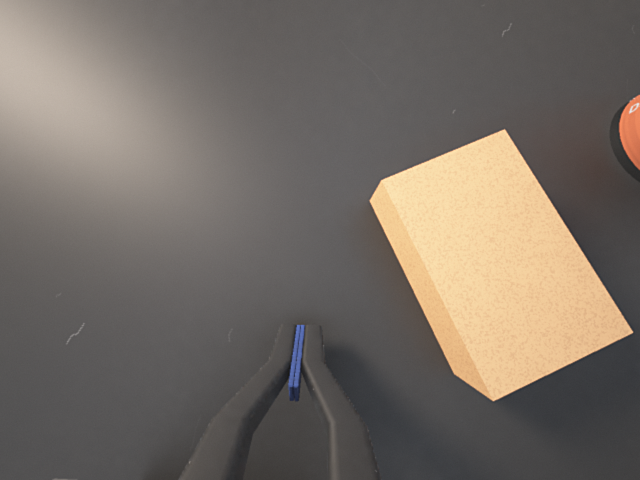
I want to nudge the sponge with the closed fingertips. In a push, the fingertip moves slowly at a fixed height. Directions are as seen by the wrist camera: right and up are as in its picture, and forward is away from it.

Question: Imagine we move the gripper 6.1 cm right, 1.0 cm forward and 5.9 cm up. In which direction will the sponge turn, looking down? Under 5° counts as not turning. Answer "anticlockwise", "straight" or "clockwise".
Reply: clockwise
